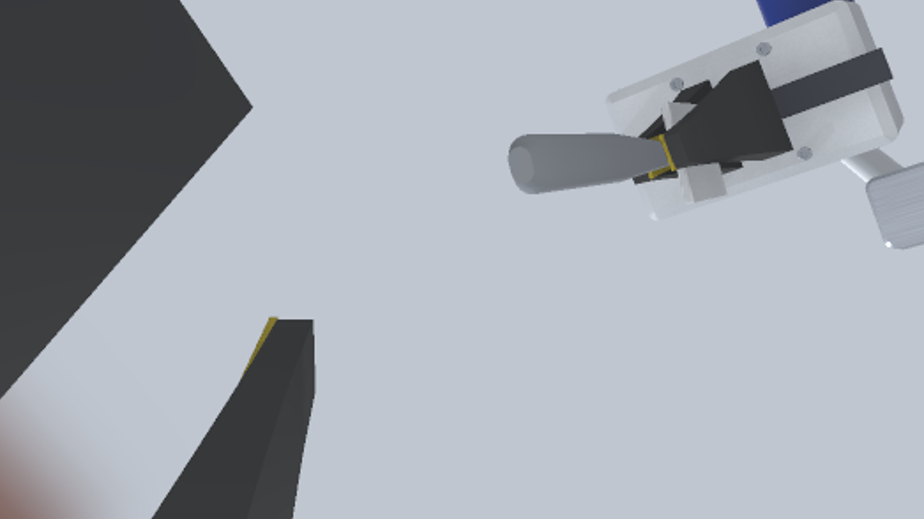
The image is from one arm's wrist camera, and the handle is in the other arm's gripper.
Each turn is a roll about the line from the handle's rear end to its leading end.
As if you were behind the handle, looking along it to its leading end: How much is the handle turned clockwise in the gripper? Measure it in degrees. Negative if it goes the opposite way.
-5
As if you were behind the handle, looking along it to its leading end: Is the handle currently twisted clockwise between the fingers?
no
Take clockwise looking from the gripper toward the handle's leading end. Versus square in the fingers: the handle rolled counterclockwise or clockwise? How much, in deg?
counterclockwise, 5°
